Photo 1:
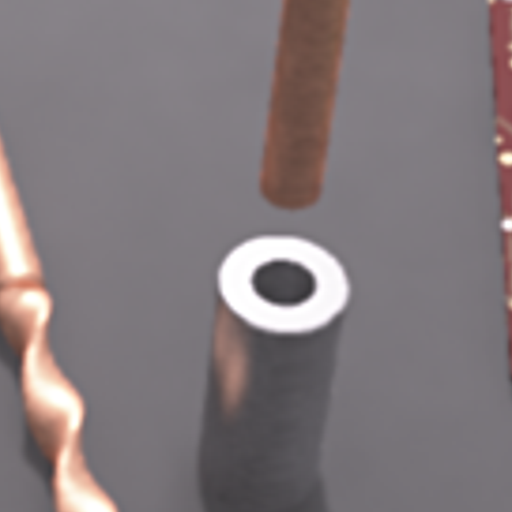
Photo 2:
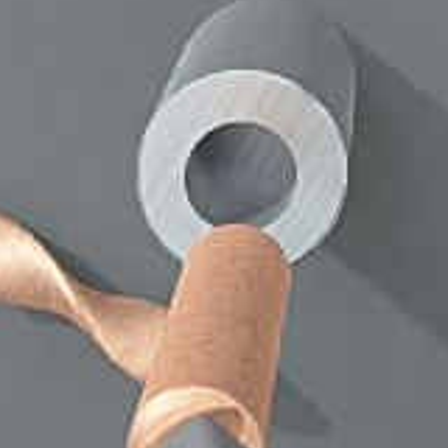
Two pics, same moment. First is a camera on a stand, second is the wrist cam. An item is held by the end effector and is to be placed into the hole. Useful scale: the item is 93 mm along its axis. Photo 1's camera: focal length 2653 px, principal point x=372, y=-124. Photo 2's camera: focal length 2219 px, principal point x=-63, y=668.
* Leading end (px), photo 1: x=289, y=192
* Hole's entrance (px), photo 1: x=283, y=282
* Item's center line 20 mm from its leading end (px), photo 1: x=304, y=84
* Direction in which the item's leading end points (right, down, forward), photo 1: [-0.12, 0.79, 0.60]
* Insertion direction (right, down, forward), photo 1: [-0.12, 0.79, 0.60]
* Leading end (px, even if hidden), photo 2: x=237, y=274
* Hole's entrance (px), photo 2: x=240, y=177
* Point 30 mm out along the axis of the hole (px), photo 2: x=214, y=271
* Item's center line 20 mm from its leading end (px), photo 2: x=218, y=350
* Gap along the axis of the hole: 20.6 mm
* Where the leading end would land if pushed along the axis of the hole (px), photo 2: x=252, y=210
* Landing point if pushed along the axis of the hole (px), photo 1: x=275, y=296
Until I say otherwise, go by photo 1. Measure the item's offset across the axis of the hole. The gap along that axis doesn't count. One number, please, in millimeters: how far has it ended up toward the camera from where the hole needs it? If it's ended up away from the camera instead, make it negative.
+2.9 mm
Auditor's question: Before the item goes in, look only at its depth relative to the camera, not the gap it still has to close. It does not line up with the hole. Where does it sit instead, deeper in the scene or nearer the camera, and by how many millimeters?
Nearer the camera, 2.9 mm
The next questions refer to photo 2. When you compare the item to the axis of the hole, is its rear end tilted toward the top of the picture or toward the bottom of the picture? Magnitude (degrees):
0°
